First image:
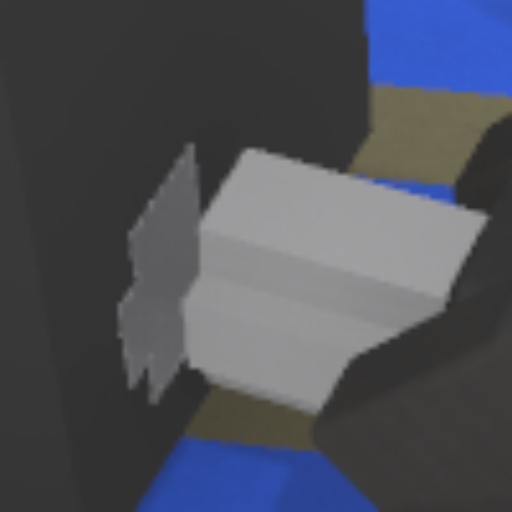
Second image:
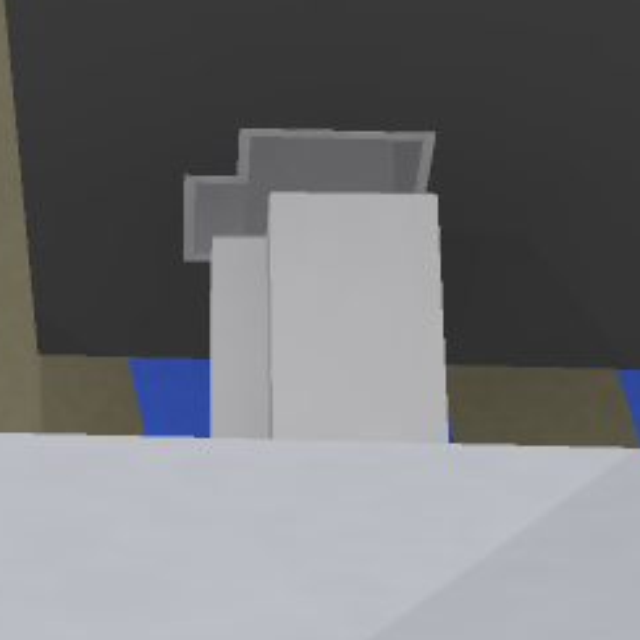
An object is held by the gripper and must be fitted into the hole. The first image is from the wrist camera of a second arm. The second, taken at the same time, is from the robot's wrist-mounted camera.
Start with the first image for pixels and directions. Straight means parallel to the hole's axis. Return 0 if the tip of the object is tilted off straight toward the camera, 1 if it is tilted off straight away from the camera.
0
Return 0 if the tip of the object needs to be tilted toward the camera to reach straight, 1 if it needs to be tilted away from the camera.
1
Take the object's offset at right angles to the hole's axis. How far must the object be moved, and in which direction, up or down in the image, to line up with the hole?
1.3 mm down
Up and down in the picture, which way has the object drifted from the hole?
Up
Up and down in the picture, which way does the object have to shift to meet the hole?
Down
